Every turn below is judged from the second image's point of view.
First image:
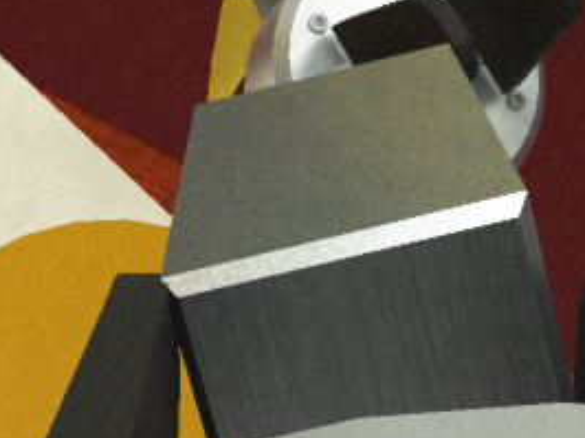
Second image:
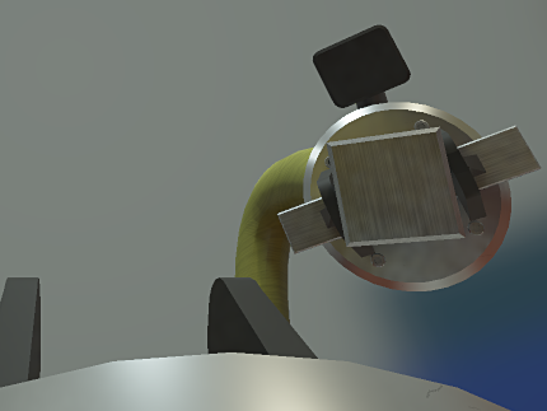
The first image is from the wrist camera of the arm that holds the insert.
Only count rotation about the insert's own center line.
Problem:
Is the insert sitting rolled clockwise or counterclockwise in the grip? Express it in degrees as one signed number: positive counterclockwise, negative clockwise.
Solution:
-14
